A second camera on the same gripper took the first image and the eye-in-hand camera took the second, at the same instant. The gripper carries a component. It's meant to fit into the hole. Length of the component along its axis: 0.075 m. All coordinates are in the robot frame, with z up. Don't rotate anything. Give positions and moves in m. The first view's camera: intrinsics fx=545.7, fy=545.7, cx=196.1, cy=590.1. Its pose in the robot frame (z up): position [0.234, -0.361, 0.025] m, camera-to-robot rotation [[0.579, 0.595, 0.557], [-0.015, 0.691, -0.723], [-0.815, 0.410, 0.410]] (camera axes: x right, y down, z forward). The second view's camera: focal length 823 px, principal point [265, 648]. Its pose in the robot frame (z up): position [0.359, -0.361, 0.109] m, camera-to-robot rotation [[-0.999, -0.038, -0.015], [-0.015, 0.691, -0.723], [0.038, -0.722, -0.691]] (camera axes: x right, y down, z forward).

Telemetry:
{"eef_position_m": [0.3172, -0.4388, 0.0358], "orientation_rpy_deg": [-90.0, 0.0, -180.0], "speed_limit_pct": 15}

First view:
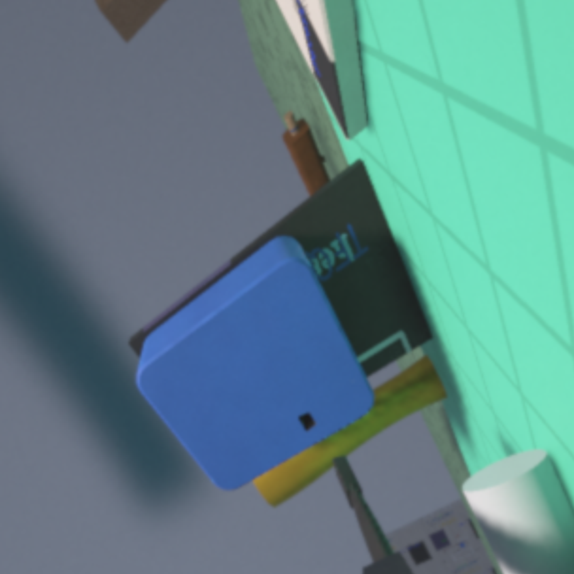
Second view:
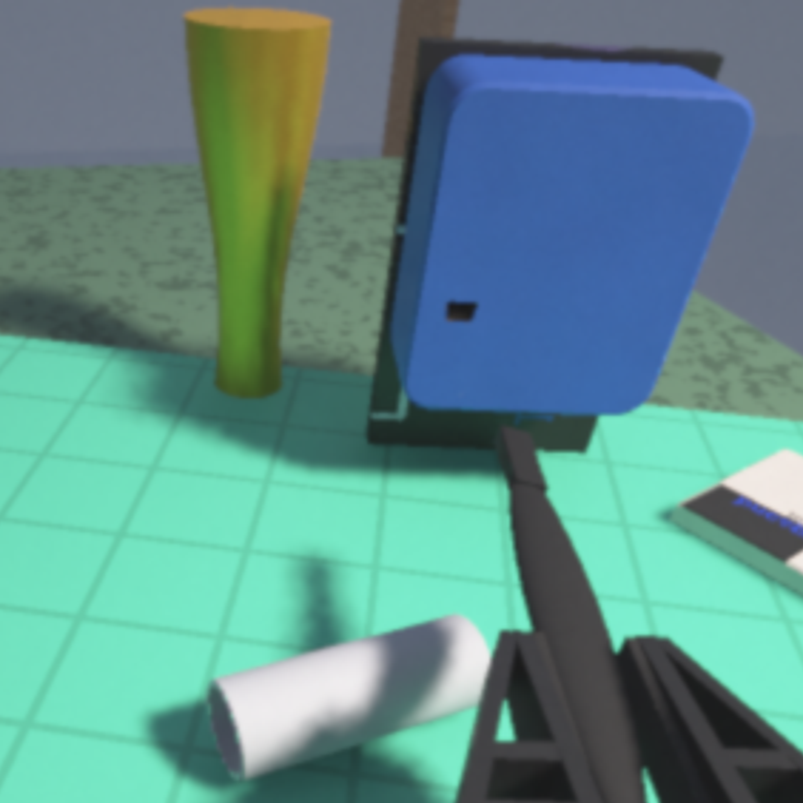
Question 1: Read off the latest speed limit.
15%

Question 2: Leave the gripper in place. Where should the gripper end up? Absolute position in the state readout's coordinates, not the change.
[0.3172, -0.4388, 0.0358]
